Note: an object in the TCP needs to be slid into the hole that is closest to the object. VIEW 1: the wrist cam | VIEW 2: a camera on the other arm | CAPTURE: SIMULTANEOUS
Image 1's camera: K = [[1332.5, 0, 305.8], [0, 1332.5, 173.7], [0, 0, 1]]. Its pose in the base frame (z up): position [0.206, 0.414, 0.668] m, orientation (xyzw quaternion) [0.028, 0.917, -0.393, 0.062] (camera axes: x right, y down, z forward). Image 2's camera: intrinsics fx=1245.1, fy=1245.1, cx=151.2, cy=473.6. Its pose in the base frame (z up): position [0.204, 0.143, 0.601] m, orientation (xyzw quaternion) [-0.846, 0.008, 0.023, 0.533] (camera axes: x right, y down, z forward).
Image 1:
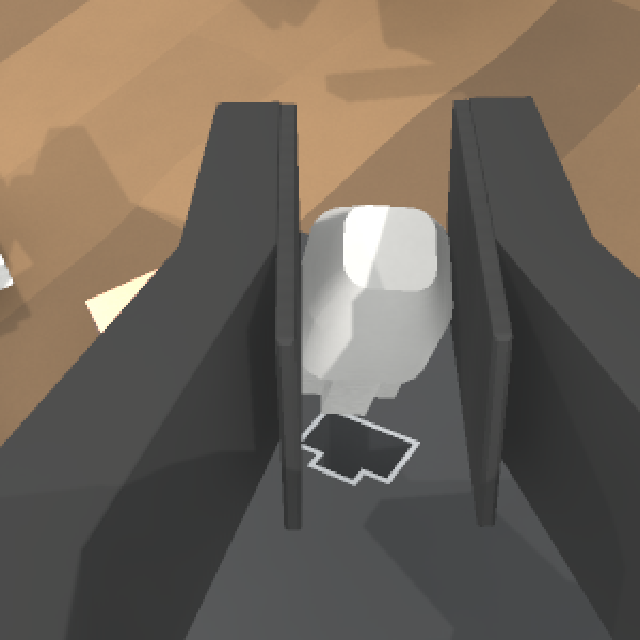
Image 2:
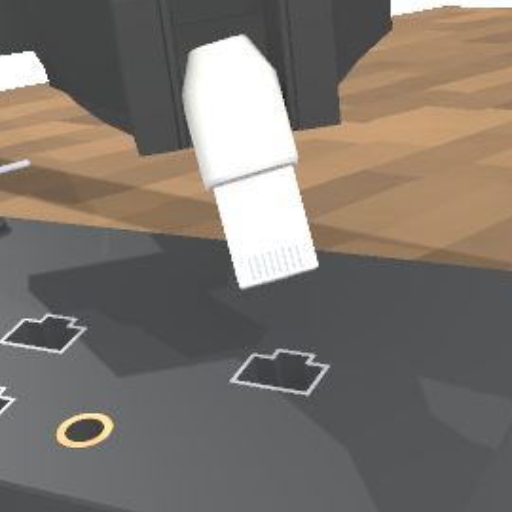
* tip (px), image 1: (343, 368)
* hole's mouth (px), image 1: (357, 443)
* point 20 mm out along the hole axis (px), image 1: (358, 312)
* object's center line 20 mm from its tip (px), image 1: (368, 303)
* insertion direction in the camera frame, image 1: [0.01, 0.85, 0.53]
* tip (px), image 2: (279, 278)
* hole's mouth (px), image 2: (279, 373)
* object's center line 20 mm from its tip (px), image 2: (243, 144)
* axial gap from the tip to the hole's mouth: 14 mm
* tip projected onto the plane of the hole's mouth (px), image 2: (289, 361)
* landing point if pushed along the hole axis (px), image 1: (342, 461)
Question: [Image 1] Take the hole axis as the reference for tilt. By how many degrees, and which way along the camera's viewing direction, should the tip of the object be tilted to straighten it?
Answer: 31° toward the camera
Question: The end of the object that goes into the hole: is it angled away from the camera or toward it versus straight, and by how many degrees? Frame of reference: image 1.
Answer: Away from the camera, 31°
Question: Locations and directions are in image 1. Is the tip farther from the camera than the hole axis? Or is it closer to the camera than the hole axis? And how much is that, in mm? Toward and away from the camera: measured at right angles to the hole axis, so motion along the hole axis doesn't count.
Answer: 3 mm closer
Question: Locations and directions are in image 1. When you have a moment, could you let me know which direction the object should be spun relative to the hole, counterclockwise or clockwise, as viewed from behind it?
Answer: Clockwise
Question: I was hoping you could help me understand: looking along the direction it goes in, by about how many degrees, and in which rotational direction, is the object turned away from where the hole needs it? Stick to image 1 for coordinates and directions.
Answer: 31° counterclockwise
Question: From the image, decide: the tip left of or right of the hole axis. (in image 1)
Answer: left
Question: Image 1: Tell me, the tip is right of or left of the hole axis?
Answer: left
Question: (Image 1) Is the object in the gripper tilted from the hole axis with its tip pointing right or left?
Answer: left
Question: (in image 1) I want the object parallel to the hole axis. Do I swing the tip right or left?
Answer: right
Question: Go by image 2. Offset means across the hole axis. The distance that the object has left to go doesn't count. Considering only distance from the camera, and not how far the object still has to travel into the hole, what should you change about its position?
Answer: Move it closer to the camera
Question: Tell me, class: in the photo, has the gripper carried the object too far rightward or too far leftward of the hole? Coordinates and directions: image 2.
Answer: It has carried it too far rightward.
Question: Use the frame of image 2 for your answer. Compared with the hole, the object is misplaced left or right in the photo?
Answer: Right
